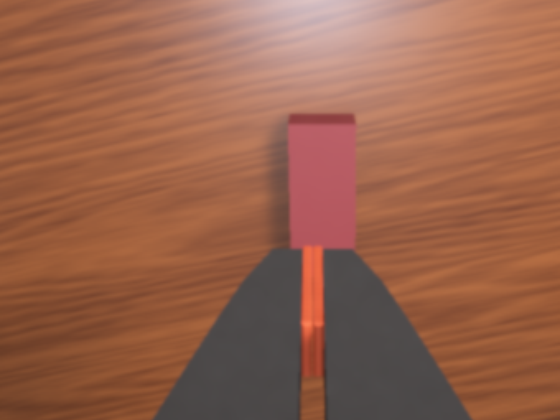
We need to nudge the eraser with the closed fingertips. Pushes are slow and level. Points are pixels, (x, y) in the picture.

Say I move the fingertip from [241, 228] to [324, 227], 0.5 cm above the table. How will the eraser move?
It slides, and turns counterclockwise by about 35° (seen from above).
